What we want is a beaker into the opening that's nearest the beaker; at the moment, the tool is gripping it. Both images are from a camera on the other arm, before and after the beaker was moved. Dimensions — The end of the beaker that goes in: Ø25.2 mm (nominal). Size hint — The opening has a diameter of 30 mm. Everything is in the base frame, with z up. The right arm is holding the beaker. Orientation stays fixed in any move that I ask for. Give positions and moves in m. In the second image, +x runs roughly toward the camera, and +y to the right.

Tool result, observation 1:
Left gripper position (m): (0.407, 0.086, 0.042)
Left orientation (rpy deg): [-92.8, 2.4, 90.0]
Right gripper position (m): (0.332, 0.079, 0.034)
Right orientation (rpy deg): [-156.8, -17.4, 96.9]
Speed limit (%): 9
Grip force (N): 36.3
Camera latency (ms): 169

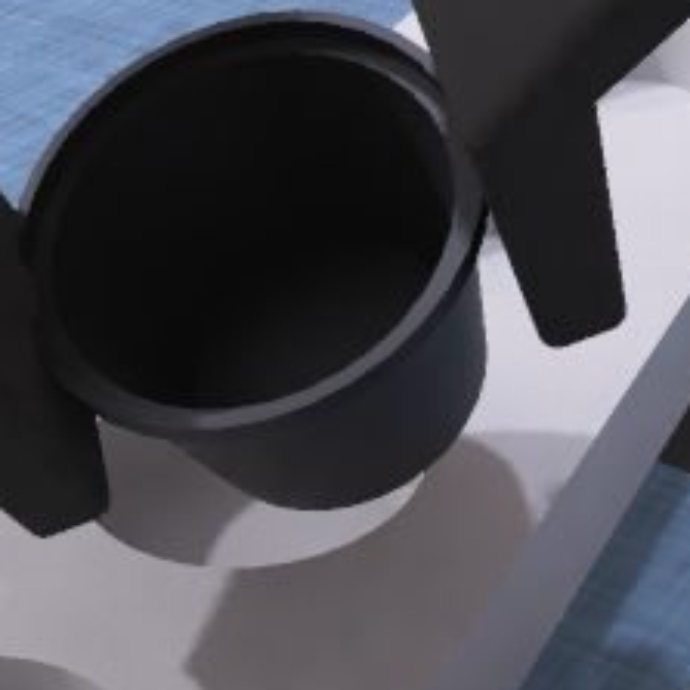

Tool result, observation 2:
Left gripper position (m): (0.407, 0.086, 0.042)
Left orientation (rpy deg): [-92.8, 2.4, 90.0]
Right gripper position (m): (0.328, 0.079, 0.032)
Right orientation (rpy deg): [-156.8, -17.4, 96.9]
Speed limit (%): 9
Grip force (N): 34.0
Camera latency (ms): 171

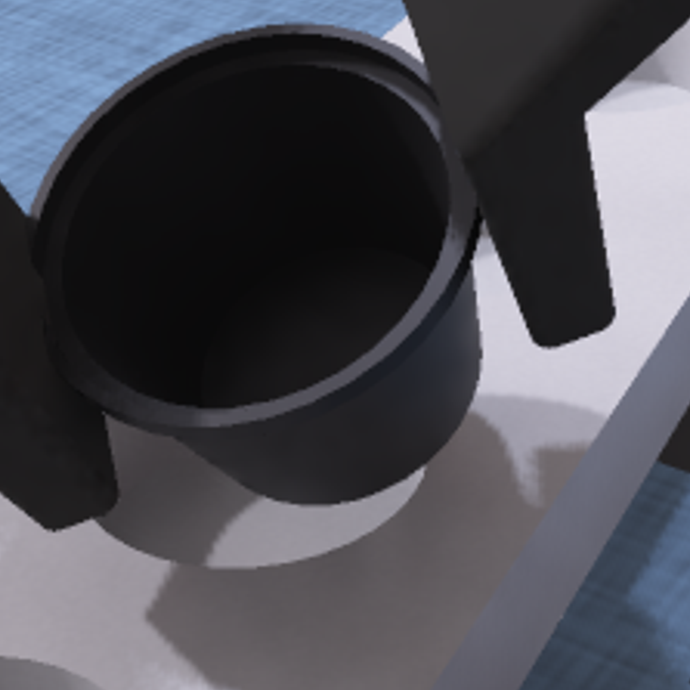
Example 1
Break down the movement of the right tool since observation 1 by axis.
(-0.004, 0.000, -0.002)
